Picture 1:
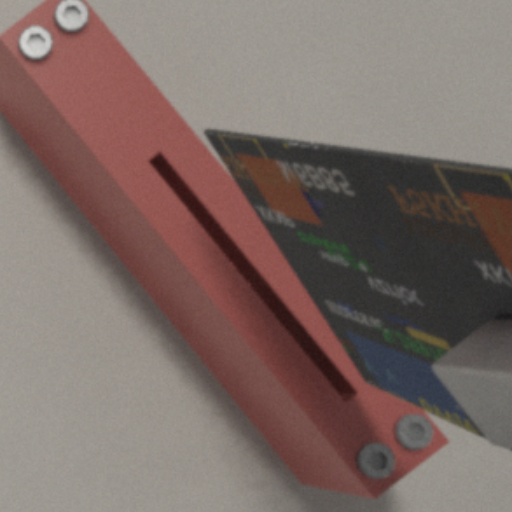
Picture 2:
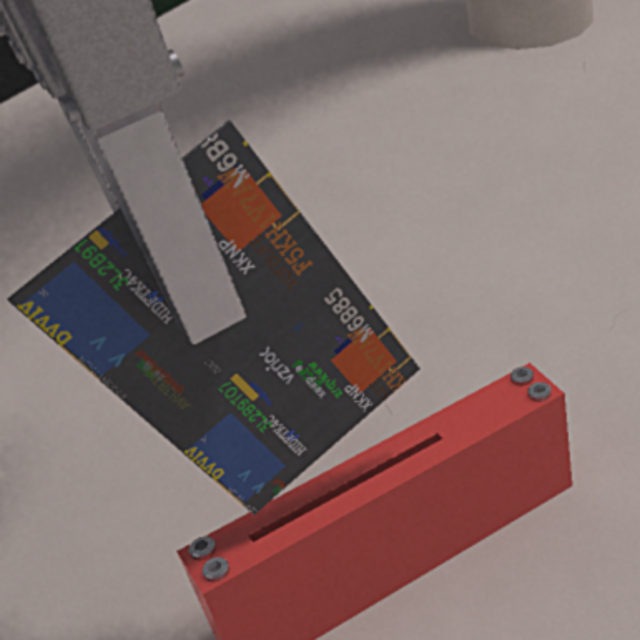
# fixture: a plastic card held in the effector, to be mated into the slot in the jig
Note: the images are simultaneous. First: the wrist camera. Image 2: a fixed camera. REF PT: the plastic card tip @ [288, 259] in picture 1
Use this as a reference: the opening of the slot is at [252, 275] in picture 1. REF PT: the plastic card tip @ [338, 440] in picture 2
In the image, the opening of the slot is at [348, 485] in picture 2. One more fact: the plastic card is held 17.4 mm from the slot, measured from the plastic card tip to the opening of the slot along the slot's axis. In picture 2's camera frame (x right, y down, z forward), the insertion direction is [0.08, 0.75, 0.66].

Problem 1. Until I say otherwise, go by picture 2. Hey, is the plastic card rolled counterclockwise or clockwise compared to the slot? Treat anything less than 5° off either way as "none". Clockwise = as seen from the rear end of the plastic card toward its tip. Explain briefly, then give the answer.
Across its tip, its midline runs from [258, 510] to [416, 372]
Matched to the slot, that would run from [258, 510] to [416, 372]
So it's rolled about 0°
So: none
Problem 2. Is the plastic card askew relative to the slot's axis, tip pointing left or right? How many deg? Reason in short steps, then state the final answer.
Tip at [338, 440]
50 mm back along its center line: [225, 319]
If it were straight, that would be at [294, 280]
The difference has a component of 76.7 px left
At about 4.72 px/mm, that's 76.7 / 4.72 = 16.2 mm
Its rear end leans asin(16.2 / 50) = 19° that way, so its tip points right
So: Right, 19°
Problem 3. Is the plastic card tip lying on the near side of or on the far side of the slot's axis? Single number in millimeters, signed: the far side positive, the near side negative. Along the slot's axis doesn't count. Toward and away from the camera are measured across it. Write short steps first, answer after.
Picture 2: tip at [338, 440], slot at [348, 485]
Picture 1: tip at [288, 259], slot at [252, 275]
Let g be the gap along the axis, d the offset away from picture 2's camera, and s the offset to the right in picture 2
s ≈ 0.5 mm
In picture 2 it looks 11.3 mm out along the axis: 0.7 g + 0.72 d = 11.3
In picture 1 it looks 6.2 mm out along the axis: 0.3 g - 0.95 d - 0.02 s = 6.2
Solving: g = 17.3 mm, d = -1.1 mm
So: -1.1
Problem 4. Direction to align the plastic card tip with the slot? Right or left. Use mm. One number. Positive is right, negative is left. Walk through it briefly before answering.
Tip at [338, 440], slot at [348, 485]
Gap along the axis ≈ 17.4 mm
Pushed straight in, it lands at [351, 487]
Its miss has a component of 1.8 px right
Scale that way ≈ 3.94 px/mm
Offset = 1.8 / 3.94 = 0.5 mm
So: -0.5
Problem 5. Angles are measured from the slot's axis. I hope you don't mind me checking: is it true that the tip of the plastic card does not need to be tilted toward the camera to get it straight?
No
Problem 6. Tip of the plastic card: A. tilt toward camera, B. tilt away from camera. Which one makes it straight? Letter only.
A
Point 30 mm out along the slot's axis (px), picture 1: [310, 255]
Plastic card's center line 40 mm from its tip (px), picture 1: [440, 309]
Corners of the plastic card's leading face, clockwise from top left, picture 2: [257, 509], [415, 371], [417, 373], [258, 511]
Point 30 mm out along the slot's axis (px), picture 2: [325, 401]
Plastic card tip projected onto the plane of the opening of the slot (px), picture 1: [256, 271]
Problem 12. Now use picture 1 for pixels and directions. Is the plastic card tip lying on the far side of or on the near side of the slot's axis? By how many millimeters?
Far side, 1.1 mm
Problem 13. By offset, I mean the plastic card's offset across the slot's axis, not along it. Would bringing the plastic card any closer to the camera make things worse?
No
